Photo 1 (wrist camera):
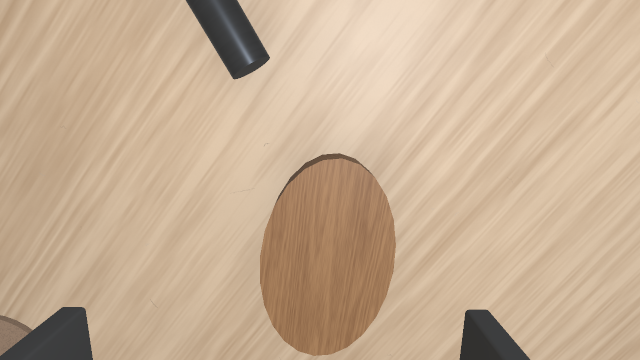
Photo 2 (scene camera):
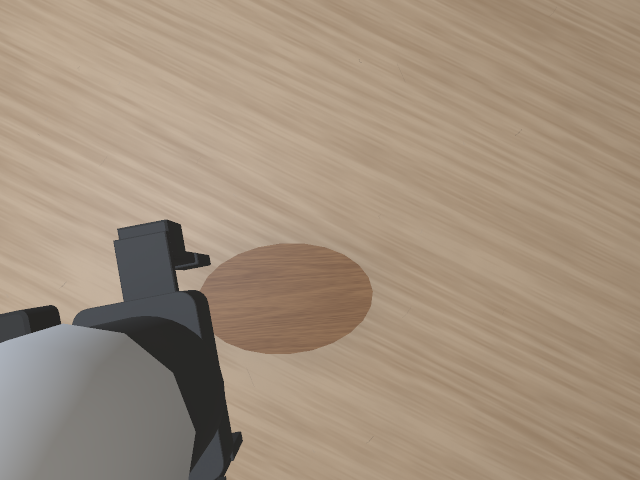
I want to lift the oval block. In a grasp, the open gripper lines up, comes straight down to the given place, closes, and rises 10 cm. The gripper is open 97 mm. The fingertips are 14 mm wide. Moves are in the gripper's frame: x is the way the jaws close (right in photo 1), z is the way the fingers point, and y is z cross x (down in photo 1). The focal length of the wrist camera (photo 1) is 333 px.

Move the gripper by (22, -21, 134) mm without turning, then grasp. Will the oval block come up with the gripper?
No.

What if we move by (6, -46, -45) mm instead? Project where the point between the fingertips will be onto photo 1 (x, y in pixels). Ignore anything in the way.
(279, 235)

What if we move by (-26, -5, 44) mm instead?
(221, 248)

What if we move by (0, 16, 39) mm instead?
(288, 303)

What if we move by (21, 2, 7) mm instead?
(353, 325)

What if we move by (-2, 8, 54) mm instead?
(287, 267)

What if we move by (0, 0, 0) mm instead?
(278, 335)
